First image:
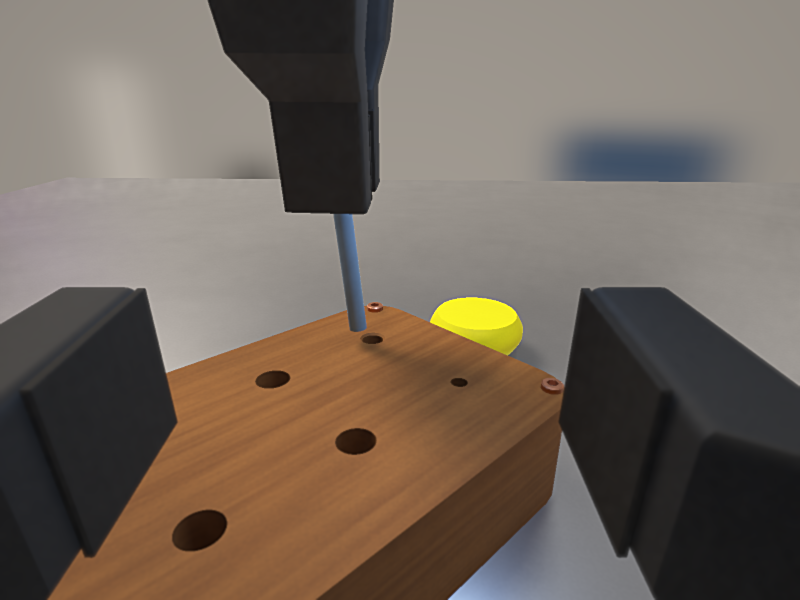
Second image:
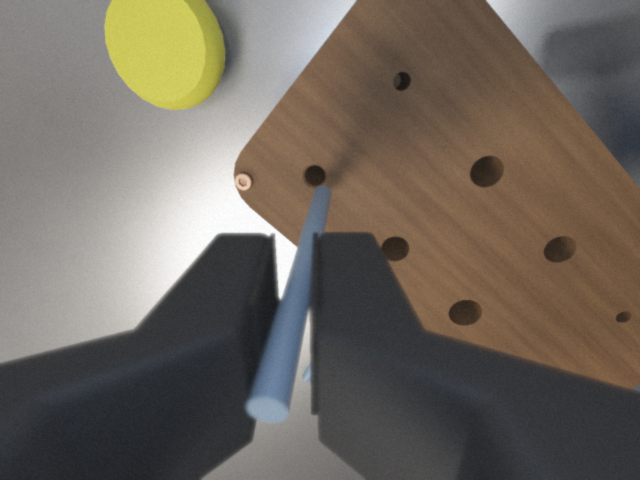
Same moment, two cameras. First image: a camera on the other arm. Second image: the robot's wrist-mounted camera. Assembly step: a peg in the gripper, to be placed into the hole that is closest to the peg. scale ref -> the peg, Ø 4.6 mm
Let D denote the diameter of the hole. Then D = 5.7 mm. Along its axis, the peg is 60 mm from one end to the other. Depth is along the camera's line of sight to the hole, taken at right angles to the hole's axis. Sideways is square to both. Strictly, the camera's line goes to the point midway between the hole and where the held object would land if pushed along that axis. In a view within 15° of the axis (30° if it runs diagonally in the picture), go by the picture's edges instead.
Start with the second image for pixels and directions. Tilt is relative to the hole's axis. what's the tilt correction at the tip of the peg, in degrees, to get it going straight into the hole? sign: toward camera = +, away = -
-4.7°
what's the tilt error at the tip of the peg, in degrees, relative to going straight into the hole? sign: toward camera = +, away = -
+4.7°
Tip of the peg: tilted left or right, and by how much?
Left by 2.6°
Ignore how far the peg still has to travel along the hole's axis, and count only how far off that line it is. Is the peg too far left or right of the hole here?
right
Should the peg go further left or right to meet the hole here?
left
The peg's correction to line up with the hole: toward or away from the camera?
Toward
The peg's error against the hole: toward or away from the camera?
Away
